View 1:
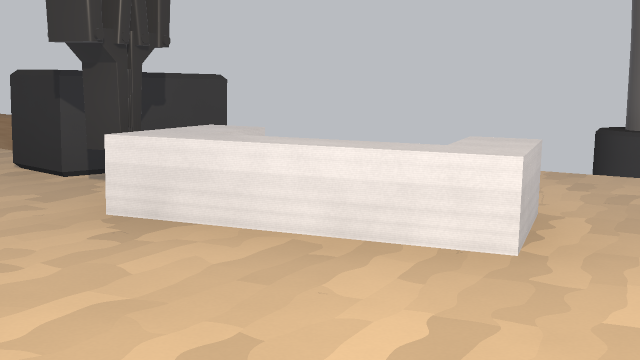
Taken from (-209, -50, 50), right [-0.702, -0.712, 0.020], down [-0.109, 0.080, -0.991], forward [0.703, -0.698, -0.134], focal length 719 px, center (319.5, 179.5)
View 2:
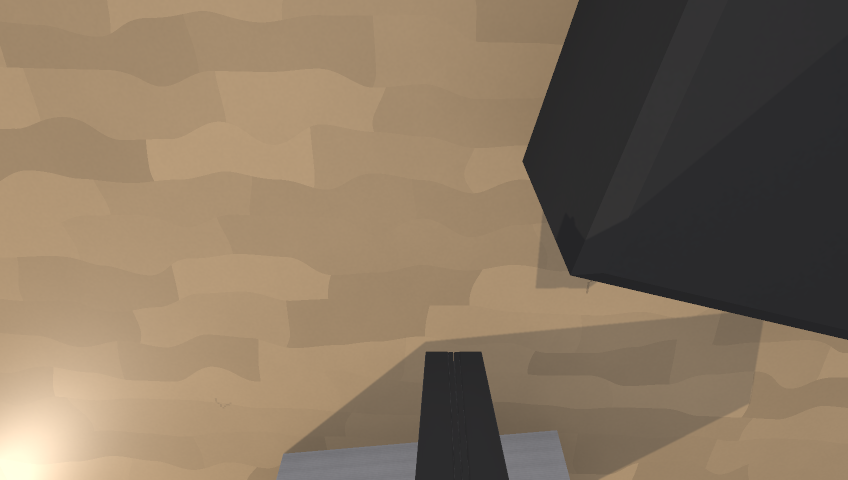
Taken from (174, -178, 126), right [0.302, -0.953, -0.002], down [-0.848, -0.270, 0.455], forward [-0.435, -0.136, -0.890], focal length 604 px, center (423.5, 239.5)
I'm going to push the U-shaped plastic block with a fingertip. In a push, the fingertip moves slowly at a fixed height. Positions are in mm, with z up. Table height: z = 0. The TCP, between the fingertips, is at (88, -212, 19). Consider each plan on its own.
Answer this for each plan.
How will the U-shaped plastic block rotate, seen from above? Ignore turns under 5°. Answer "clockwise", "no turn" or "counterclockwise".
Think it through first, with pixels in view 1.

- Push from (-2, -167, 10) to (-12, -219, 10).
Center of mass: (321, 178)
Path: (124, 203) to (267, 192)
Looking along the push, its line passes 5 mm left of the center of mass.
Pushing on the left turns it clockwise.
Answer: clockwise

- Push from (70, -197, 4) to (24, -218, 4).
Center of mass: (321, 178)
Path: (101, 188) to (206, 197)
The line of the push goes through the center of mass.
That leaves almost no lever to turn it.
Answer: no turn
